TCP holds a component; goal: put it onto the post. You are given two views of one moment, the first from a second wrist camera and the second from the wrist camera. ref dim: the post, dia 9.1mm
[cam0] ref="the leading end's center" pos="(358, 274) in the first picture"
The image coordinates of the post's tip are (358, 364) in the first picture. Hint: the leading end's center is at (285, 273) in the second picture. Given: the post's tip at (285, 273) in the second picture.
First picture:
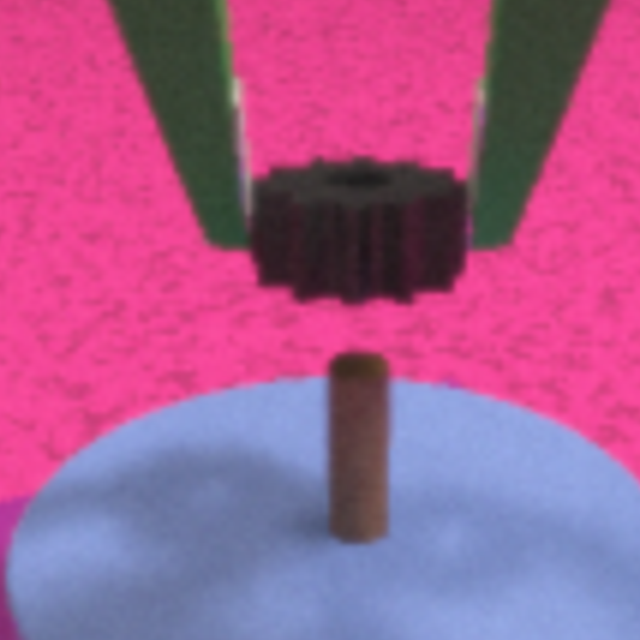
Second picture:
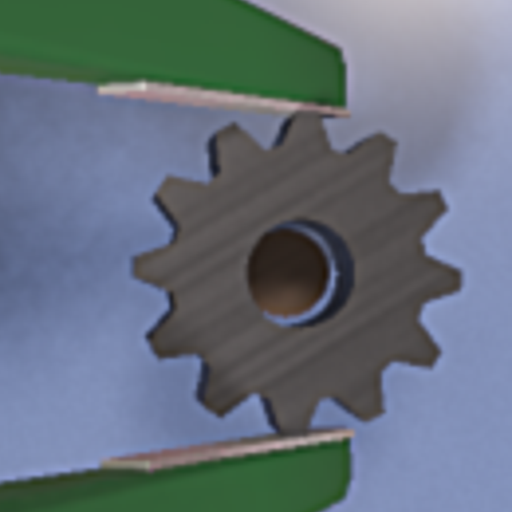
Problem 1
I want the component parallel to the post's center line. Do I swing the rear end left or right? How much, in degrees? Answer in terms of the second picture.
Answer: 6.5 degrees left
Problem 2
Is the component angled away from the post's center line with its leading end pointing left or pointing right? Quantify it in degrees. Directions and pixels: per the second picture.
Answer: 6.5 degrees left
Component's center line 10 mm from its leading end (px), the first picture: (358, 202)
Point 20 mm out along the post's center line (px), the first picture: (358, 231)
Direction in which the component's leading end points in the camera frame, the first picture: [0.00, 0.95, 0.30]
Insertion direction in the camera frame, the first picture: [0.00, 0.91, 0.40]
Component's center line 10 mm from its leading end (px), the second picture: (297, 273)
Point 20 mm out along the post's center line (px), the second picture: (283, 273)
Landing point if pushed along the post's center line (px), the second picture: (287, 273)
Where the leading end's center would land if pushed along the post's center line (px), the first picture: (358, 364)
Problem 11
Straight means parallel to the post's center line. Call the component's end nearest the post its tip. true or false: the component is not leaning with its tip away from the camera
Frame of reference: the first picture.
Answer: true
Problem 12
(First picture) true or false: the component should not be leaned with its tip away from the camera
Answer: false
